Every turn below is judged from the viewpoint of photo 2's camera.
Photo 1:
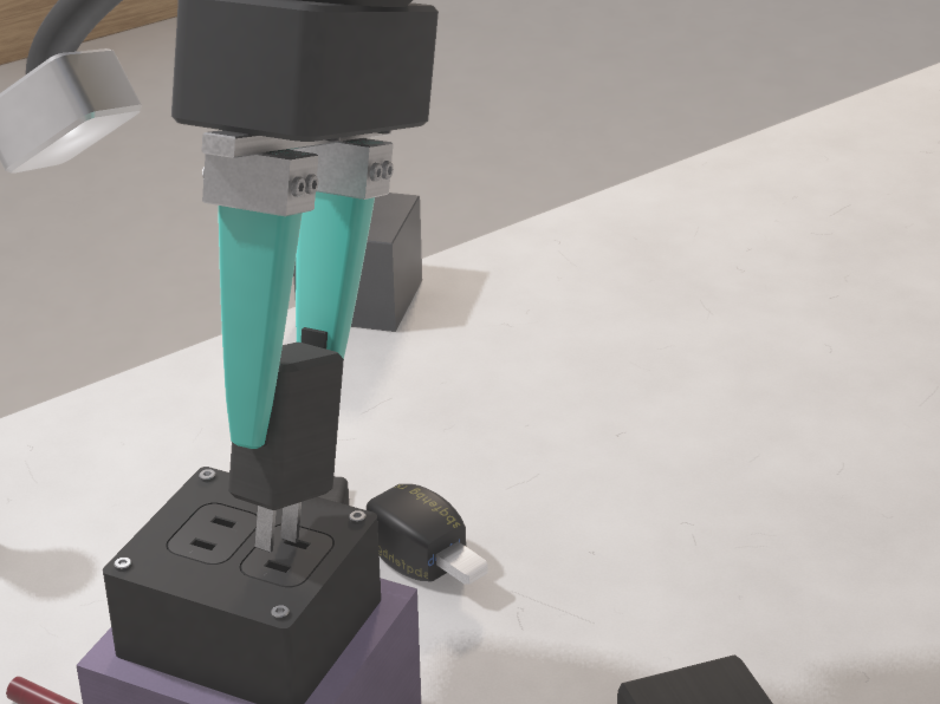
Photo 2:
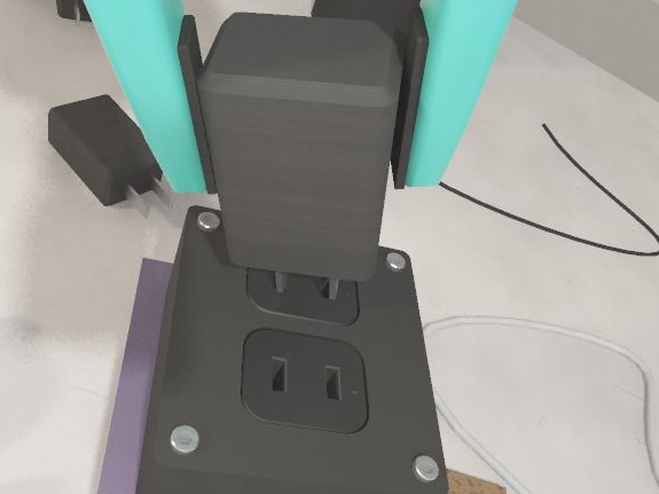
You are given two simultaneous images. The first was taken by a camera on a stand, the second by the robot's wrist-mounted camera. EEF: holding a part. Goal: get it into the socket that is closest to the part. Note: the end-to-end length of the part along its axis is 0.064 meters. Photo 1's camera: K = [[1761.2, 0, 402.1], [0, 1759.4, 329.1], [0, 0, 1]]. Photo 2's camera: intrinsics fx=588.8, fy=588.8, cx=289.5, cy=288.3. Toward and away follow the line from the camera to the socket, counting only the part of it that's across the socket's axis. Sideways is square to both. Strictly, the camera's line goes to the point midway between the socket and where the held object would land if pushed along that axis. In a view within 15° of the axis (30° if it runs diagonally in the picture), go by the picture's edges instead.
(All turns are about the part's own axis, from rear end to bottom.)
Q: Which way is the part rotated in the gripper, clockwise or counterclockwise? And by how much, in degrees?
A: clockwise, 11°
